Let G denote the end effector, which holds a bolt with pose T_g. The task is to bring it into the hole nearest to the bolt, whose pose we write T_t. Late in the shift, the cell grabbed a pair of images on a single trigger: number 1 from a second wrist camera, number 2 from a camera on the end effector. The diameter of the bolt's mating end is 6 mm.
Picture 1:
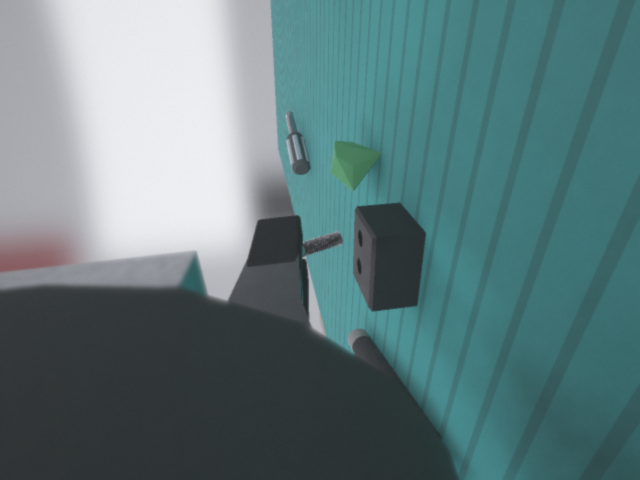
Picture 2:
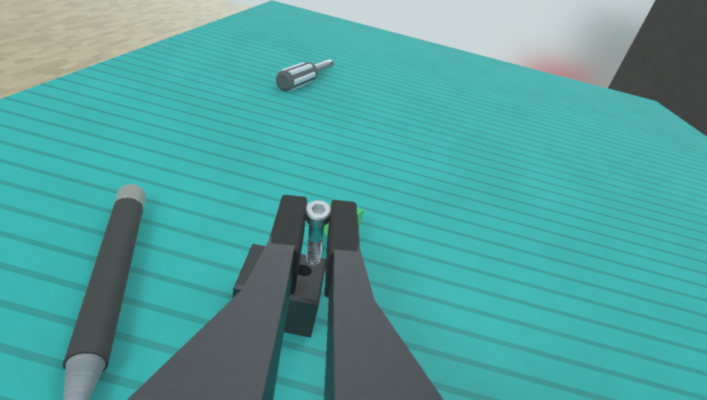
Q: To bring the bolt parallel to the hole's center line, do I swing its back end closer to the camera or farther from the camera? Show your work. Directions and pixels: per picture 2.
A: Tip at (313, 260)
30 mm back along its center line: (317, 215)
If it were straight, that would be at (326, 201)
The difference has a component of 12.5 px closer to the camera
At about 1.47 px/mm, that's 12.5 / 1.47 = 8.5 mm
Its back end leans asin(8.5 / 30) = 16° that way, so its tip points farther from the camera
So: farther

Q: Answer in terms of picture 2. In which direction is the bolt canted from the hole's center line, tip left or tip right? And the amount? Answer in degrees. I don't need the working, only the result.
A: right, 4°

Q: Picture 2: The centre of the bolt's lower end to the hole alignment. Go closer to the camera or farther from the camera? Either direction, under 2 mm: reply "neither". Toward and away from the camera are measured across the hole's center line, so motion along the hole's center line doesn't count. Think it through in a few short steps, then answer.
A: Picture 2: tip at (313, 260), hole at (303, 270)
Picture 1: tip at (339, 237), hole at (360, 238)
Let g be the gap along the axis, d the offset away from picture 2's camera, and s the offset to the right in picture 2
s ≈ 3.2 mm
In picture 2 it looks 4.9 mm out along the axis: 0.75 g + 0.67 d - 0.01 s = 4.9
In picture 1 it looks 8.4 mm out along the axis: 0.97 g + 0.21 d - 0.12 s = 8.4
Solving: g = 9.8 mm, d = -3.7 mm
So: farther
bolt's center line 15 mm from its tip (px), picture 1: (306, 248)
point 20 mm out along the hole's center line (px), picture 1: (313, 242)
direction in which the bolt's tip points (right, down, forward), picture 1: [0.89, -0.27, 0.36]
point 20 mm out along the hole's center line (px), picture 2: (310, 234)
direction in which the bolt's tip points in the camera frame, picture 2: [-0.13, 0.65, 0.75]
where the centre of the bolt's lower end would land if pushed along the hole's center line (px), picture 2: (309, 277)
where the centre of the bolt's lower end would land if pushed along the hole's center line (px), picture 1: (362, 235)

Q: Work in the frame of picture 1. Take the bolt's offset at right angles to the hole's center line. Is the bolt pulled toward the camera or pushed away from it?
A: pulled

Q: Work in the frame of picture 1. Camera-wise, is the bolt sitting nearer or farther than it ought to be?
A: nearer

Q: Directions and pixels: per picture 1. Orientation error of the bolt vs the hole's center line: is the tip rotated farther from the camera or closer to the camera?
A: farther
